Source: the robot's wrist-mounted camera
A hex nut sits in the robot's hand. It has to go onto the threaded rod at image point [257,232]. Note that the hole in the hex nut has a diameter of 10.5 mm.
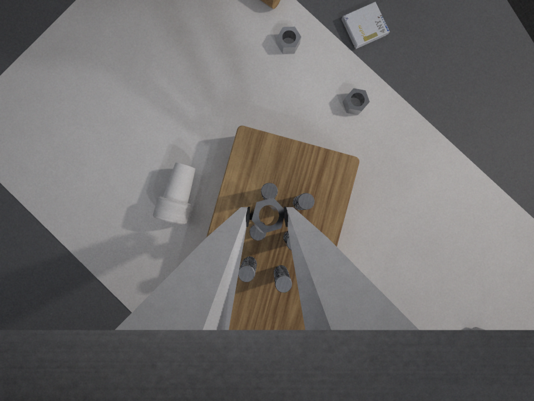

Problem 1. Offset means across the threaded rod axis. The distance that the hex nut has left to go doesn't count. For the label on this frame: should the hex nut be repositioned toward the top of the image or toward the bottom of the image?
Bottom
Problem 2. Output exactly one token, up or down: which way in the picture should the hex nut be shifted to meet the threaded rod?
down
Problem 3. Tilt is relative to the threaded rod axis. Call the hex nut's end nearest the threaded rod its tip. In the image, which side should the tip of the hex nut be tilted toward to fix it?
Right
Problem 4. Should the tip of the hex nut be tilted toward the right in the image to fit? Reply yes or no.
yes
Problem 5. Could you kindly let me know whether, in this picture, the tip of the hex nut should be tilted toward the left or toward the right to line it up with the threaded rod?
The tip should be tilted toward the right.
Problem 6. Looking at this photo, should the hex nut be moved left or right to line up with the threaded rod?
It should be moved left.
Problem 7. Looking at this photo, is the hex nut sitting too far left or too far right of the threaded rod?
It's sitting too far right.
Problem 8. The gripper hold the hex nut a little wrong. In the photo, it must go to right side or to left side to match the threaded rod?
Left side
